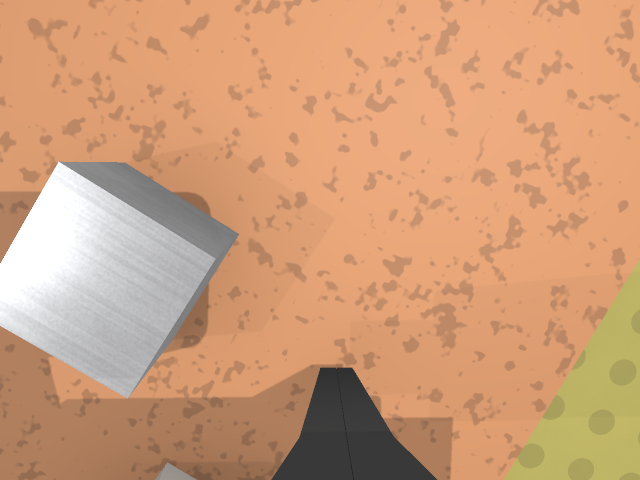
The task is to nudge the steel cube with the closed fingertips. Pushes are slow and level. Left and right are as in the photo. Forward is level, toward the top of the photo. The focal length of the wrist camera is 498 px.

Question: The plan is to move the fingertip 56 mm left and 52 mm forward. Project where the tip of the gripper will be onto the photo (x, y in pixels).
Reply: [164, 226]

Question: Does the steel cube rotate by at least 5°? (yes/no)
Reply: yes

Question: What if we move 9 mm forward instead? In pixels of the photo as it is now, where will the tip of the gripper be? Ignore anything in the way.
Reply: [336, 351]

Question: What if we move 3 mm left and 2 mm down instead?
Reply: [325, 374]
